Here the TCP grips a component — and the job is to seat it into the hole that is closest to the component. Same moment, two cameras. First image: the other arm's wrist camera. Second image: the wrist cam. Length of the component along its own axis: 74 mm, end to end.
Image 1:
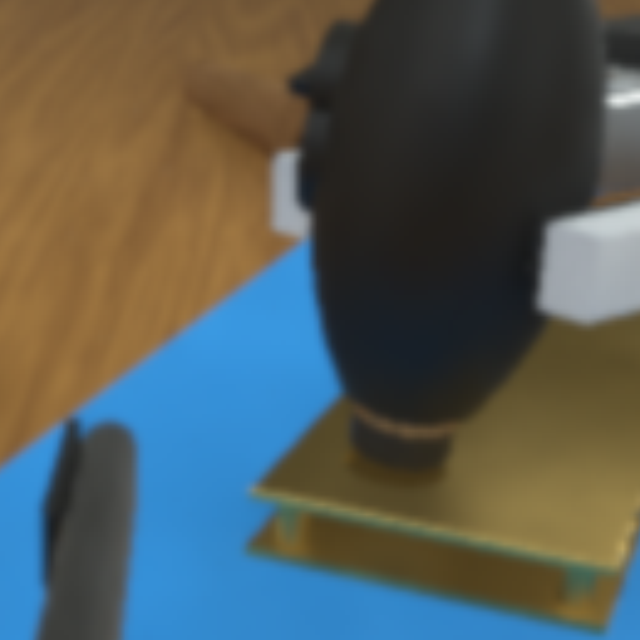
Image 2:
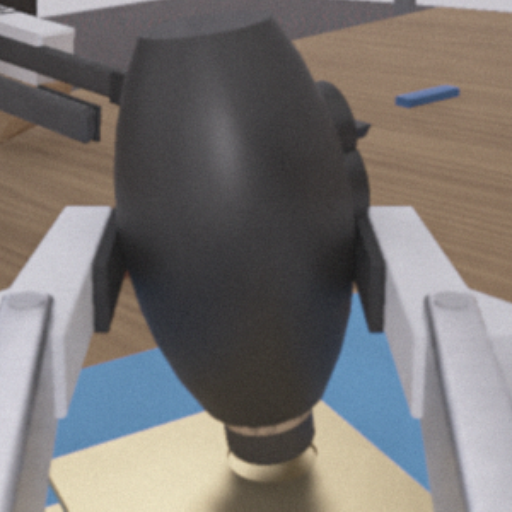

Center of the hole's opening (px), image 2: (272, 453)
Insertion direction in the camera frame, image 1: [-0.04, 0.90, 0.43]

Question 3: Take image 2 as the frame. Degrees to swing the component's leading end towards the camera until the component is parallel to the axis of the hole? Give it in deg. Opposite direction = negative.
0.3

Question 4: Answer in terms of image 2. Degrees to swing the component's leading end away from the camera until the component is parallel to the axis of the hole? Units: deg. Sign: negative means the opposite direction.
-0.3
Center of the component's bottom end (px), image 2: (271, 439)
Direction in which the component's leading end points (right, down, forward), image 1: [-0.12, 0.86, 0.50]
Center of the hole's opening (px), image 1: (396, 464)
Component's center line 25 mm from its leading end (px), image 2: (250, 309)
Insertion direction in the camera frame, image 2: [0.04, 0.97, 0.24]
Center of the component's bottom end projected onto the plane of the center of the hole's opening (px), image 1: (397, 464)
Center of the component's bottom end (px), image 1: (398, 446)
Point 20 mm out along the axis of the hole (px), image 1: (409, 340)
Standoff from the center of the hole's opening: 3 mm
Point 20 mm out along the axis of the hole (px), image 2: (268, 350)
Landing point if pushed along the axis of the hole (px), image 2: (271, 454)

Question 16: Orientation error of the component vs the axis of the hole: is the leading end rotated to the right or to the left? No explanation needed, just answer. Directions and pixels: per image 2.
Right
